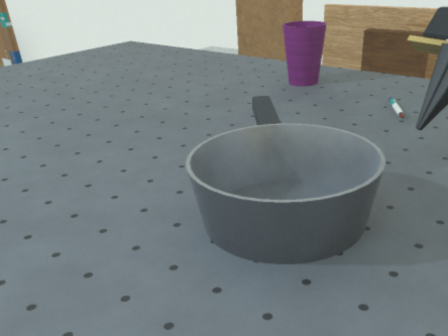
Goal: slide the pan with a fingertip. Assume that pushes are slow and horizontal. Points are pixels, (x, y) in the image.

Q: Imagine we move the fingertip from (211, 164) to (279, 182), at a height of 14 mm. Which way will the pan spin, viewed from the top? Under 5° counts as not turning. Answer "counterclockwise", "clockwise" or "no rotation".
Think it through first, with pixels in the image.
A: In the image, it goes mostly right.
The center of mass is at (283, 193). Projected to the push's height, it's at (283, 200).
The push's line passes above the center of mass.
Pushing right, above the center of mass, turns it clockwise.
Answer: clockwise
